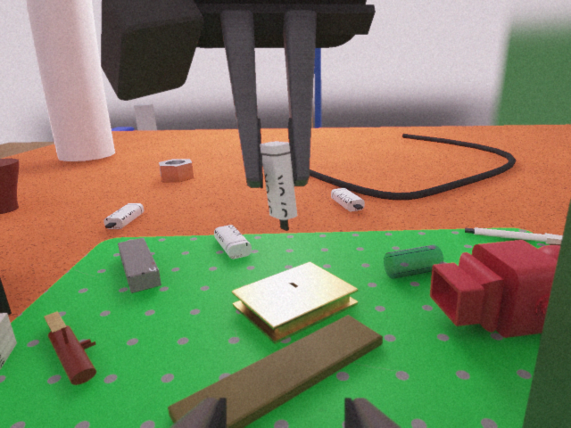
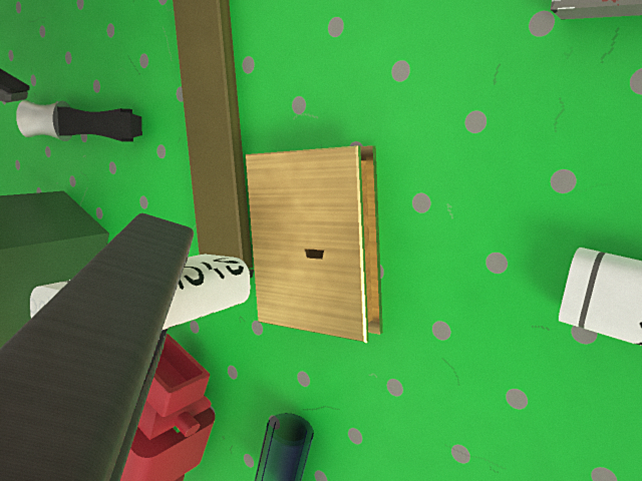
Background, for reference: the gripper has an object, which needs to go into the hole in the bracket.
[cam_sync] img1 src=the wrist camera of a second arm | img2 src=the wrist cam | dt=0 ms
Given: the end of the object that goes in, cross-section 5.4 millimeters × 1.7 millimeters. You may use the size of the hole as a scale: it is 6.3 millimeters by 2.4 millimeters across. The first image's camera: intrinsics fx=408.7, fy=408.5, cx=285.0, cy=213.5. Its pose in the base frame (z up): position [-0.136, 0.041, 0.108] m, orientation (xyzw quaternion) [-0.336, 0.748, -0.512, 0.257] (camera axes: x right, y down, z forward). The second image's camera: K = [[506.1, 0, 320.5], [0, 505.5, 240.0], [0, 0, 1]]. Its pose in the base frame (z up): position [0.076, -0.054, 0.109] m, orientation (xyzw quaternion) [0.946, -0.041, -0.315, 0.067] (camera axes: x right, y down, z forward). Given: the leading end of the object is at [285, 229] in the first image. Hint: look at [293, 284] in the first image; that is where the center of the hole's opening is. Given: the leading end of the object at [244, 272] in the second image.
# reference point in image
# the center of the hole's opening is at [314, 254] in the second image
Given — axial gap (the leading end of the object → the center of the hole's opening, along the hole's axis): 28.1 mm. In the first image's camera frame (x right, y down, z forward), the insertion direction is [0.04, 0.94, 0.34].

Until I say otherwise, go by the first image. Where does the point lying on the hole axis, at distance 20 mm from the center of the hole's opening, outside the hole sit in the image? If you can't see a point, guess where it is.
[292, 246]

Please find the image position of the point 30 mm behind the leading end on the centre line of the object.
[277, 165]

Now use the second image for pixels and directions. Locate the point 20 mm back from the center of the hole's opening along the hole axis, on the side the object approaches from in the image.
[260, 269]

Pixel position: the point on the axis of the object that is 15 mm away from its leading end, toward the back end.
[190, 286]

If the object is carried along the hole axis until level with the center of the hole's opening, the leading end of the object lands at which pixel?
[324, 249]

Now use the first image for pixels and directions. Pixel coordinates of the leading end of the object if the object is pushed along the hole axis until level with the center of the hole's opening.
[287, 283]

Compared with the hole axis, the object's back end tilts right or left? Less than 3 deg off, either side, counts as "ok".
Left

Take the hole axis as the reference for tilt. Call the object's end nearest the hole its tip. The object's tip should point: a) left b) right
a

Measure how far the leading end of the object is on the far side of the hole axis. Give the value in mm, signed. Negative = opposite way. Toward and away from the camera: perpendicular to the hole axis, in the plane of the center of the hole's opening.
2

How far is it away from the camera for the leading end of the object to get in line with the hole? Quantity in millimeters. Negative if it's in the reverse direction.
-2

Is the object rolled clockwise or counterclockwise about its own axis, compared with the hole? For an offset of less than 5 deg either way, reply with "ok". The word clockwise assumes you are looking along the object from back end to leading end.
ok

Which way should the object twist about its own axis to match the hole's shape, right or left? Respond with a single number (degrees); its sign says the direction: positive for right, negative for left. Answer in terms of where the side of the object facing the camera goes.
2.0

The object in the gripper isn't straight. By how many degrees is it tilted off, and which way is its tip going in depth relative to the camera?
2.7°, tip toward the camera

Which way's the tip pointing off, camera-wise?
Toward the camera.

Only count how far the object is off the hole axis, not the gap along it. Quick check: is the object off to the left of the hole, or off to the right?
It's off to the left.

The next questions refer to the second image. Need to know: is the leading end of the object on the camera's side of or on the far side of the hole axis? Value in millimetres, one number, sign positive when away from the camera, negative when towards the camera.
-4

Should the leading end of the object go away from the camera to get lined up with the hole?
Yes
